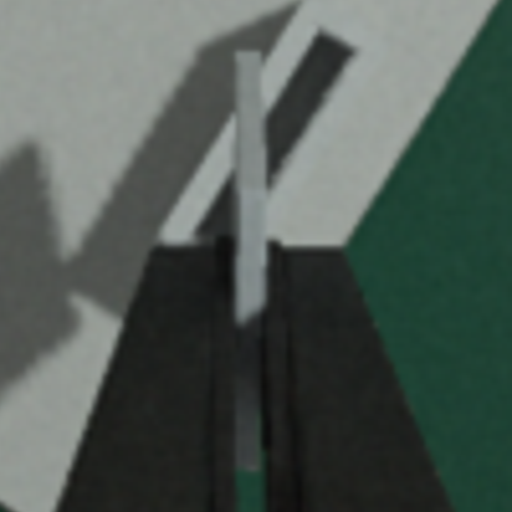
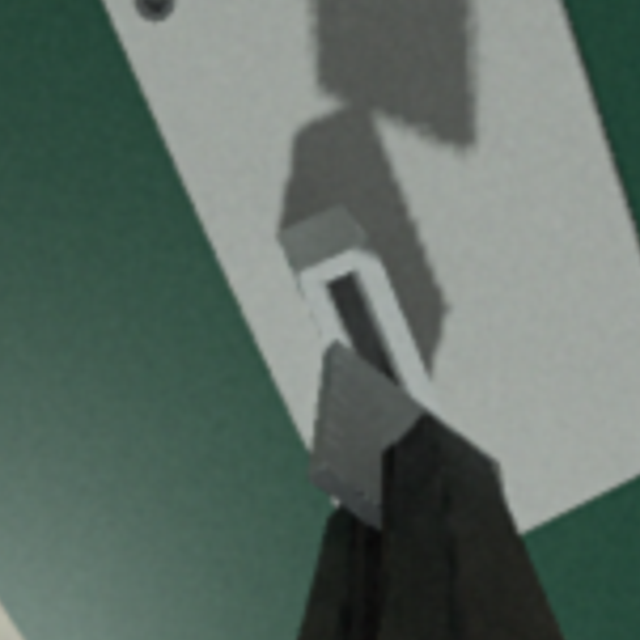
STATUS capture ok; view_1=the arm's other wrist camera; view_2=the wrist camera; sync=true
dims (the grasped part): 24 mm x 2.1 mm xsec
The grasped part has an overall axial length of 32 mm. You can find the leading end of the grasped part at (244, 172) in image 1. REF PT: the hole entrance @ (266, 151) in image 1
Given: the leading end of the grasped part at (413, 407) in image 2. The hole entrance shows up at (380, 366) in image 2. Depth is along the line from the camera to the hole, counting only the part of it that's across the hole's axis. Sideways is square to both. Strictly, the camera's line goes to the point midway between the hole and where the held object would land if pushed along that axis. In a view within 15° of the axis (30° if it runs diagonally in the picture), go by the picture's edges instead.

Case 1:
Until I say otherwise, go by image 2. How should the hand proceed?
Swing the grasped part's tail end 11 deg to the right and 11 deg away from the viewer, pivoting on its leading end. Roll it 29 deg clockwise, as seen from its tail end. Shift the grasped part 0.8 mm to the left. Then guide it straight in.
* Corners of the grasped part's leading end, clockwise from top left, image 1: (236, 50), (259, 50), (252, 288), (230, 287)
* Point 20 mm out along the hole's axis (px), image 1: (247, 182)
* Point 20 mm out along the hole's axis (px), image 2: (427, 444)
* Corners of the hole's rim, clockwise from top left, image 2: (325, 284), (358, 269), (431, 442), (401, 457)
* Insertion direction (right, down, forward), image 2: [-0.28, -0.27, 0.92]
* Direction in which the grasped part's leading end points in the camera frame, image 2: [-0.01, -0.21, 0.98]
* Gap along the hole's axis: 12.8 mm
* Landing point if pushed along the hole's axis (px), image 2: (383, 359)
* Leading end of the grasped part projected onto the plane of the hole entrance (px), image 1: (257, 154)
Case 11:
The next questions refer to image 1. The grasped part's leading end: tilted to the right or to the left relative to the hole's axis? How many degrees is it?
6 deg left
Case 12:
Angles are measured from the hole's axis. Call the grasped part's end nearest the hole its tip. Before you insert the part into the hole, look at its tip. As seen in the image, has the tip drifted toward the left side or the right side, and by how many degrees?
The left side, 6 degrees
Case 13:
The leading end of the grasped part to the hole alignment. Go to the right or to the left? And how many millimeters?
0.9 mm right
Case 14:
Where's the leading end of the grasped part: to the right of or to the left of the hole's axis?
Left
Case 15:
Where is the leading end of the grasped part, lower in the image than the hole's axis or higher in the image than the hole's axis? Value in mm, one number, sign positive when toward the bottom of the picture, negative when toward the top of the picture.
+0.2
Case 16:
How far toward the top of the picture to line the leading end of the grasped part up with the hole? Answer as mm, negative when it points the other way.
+0.2
